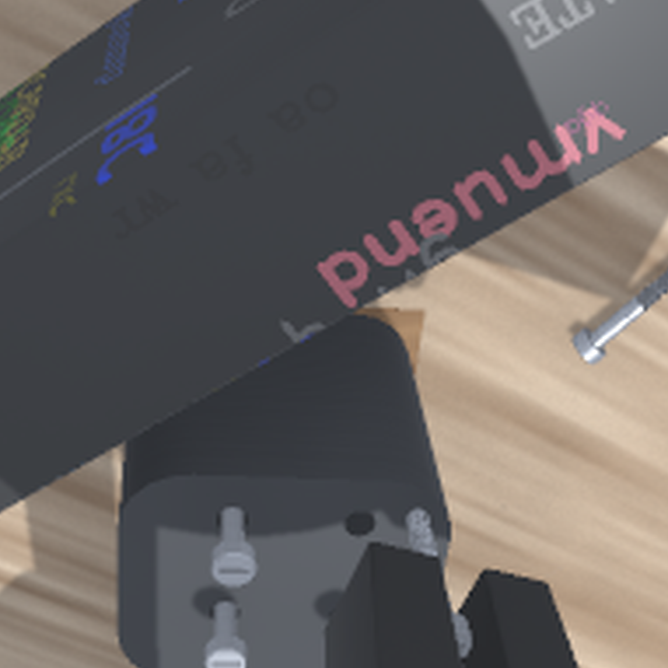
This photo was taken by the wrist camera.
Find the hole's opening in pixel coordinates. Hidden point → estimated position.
(359,524)
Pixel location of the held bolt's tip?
(416,517)
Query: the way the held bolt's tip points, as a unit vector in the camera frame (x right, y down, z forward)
[0.00, -0.49, 0.87]
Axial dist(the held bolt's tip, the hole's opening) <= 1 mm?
Yes
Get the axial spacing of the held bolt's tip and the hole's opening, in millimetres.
0.3 mm
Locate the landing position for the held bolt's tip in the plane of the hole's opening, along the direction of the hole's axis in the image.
(416,516)
